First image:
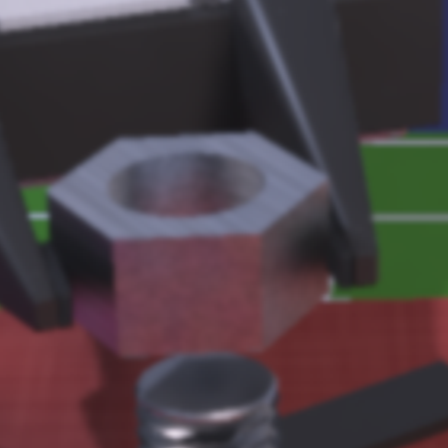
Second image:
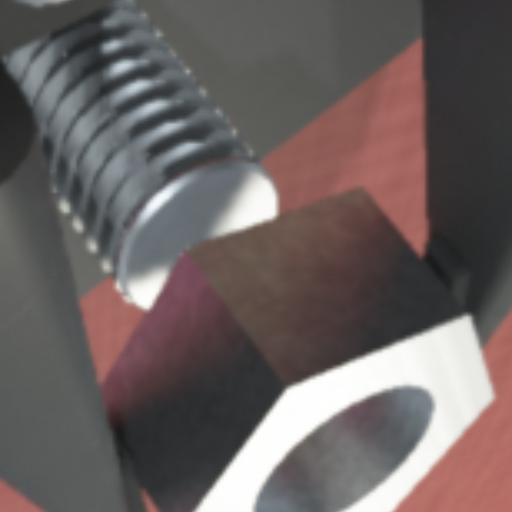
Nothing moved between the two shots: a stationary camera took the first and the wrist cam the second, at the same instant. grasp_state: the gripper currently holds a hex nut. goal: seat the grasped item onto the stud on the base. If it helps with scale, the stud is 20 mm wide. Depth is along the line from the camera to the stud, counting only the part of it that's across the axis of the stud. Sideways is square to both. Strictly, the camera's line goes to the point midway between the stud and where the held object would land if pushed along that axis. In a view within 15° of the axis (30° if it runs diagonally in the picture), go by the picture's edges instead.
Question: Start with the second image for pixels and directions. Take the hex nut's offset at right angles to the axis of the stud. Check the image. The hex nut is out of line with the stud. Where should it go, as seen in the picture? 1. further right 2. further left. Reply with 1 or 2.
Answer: 1
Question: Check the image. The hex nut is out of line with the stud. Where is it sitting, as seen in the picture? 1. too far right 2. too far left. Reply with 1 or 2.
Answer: 2
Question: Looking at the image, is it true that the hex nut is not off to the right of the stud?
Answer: Yes
